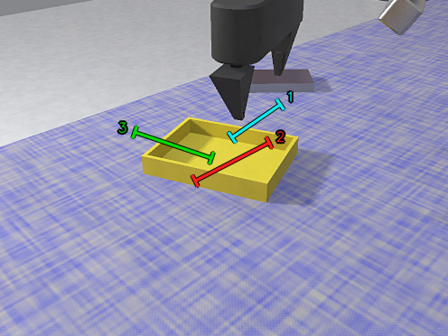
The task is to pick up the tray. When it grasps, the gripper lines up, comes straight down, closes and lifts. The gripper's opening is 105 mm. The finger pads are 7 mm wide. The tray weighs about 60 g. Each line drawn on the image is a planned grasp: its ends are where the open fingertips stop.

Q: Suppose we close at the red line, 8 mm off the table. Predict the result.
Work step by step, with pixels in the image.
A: Open fingertips: (195, 180) and (269, 142)
Way in: a finger hits the tray at (268, 132).
Answer: A finger hits the tray on the way in.
